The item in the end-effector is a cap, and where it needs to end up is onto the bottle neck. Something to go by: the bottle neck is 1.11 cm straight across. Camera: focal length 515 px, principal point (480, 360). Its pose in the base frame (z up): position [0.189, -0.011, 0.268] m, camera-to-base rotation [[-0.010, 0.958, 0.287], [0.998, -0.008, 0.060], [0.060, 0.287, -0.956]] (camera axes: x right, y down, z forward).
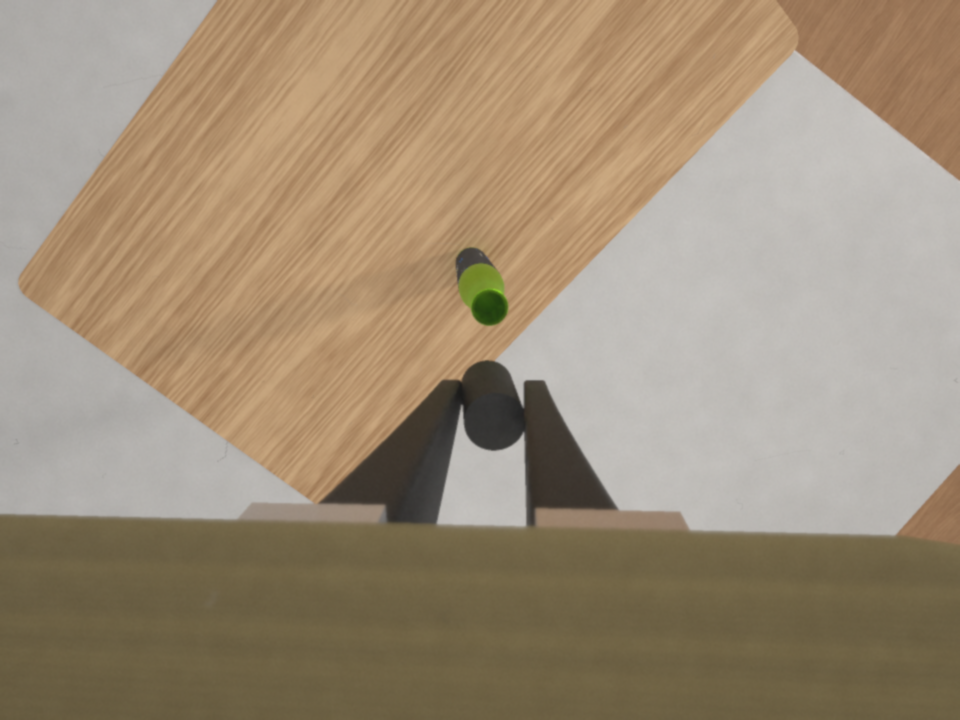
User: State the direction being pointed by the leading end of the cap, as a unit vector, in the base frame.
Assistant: [0.00, 0.00, -1.00]
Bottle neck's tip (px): (489, 307)

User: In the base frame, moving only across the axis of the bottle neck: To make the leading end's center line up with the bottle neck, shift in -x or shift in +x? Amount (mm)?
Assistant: -x, 23 mm
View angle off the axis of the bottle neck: 12°
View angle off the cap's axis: 20°
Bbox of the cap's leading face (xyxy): [460, 359, 512, 408]
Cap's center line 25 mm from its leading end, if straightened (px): (493, 417)
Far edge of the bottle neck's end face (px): (494, 325)

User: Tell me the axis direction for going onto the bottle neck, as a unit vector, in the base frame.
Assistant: [0.00, 0.00, -1.00]
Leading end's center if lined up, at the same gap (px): (490, 308)
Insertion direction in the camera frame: [-0.06, -0.29, 0.96]

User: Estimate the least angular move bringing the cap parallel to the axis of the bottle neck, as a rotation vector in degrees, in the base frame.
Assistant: [0, 0, 0]
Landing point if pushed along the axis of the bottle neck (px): (486, 383)

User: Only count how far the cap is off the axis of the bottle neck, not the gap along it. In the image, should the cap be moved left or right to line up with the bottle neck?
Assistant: Right

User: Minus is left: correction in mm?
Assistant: 7 mm
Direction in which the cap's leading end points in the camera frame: [-0.06, -0.29, 0.96]

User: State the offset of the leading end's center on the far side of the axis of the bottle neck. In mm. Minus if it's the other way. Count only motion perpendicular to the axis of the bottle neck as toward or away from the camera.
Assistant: +22
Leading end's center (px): (486, 384)
